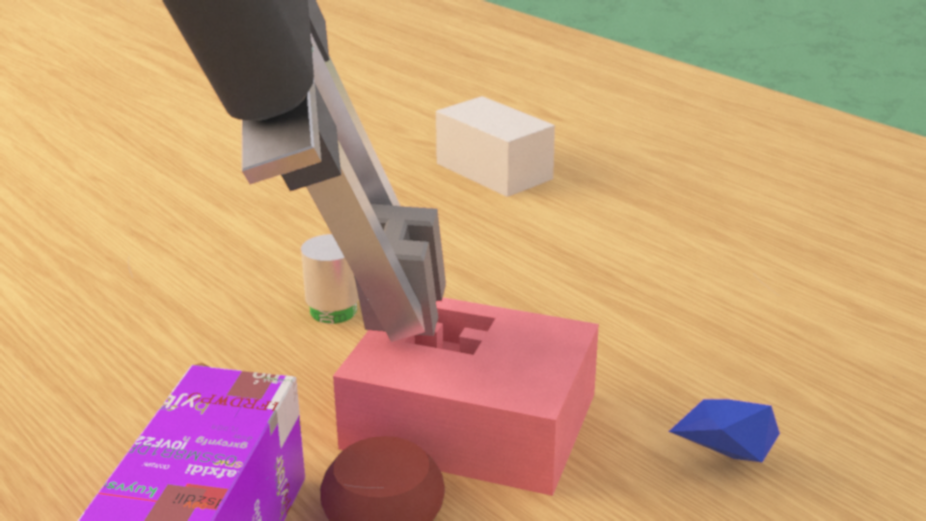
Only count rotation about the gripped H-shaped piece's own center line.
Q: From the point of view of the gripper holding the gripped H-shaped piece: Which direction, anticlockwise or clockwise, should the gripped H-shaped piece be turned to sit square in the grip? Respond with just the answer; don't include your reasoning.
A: anticlockwise

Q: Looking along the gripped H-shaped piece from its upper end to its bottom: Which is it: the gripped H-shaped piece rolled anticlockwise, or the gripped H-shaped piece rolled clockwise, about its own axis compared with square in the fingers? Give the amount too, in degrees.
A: 18° clockwise
